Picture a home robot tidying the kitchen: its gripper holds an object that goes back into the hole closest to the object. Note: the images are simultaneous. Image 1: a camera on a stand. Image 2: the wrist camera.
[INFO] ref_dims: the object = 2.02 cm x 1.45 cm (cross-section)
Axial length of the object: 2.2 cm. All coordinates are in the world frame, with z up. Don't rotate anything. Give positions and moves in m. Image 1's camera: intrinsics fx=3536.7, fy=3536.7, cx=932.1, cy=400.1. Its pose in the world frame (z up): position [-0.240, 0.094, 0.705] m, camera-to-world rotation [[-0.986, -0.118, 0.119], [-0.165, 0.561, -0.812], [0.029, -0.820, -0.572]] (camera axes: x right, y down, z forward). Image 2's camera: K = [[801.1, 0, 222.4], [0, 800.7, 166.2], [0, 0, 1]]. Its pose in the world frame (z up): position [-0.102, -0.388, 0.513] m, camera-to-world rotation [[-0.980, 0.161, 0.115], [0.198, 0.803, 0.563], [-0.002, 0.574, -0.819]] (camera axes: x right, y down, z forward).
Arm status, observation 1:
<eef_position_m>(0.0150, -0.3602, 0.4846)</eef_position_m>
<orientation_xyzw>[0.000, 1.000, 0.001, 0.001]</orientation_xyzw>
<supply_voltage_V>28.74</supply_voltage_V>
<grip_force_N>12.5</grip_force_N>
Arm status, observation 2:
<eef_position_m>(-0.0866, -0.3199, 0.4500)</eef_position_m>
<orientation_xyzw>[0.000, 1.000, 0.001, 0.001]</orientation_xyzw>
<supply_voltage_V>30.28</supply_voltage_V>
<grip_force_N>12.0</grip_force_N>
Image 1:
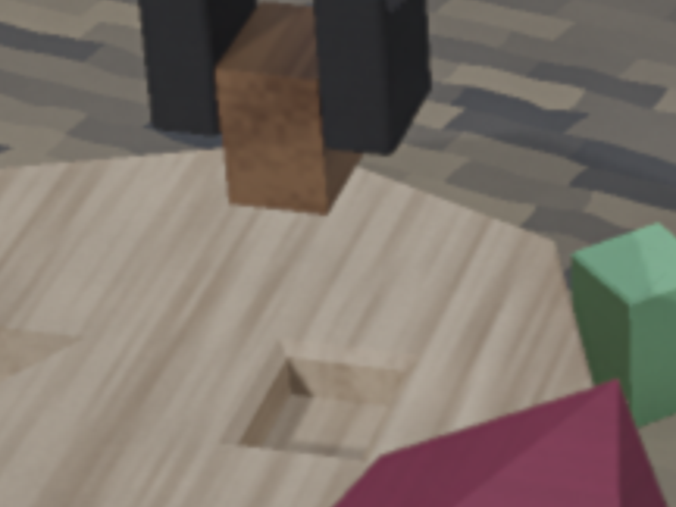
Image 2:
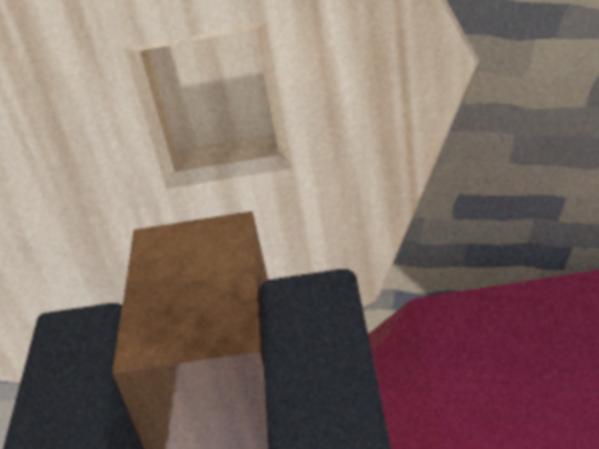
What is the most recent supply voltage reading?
30.28 V

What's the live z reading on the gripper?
0.4500

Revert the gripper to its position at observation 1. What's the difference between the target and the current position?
(0.1016, -0.0403, 0.0346)

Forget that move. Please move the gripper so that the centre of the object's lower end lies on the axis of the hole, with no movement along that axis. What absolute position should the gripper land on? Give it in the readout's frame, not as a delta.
(-0.0866, -0.3208, 0.4500)
